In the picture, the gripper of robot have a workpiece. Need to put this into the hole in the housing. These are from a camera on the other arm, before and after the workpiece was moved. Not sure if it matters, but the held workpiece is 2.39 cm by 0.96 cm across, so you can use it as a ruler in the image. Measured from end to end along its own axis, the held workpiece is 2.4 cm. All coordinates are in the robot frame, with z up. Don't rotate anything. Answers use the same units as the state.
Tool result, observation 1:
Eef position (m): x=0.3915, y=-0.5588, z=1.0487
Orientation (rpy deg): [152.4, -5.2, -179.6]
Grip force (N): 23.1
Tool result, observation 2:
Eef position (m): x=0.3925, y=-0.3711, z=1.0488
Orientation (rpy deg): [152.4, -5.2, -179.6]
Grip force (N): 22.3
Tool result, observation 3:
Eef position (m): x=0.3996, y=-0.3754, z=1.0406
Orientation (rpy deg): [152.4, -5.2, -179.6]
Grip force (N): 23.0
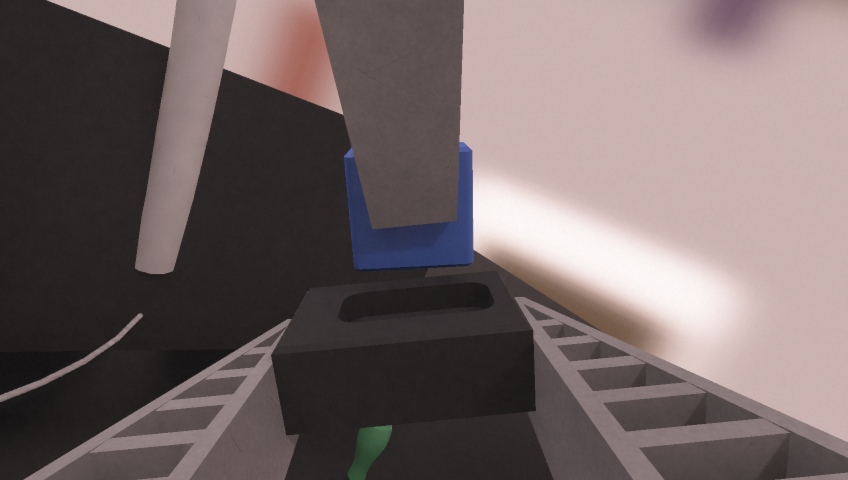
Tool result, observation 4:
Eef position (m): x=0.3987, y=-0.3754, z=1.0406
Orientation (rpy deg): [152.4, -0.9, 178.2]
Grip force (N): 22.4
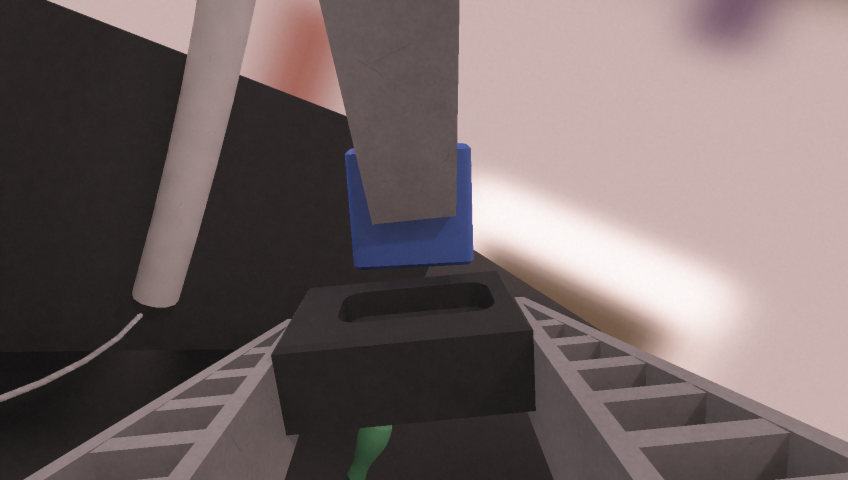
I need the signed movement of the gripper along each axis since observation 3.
x=-0.0009, y=0.0000, z=0.0000
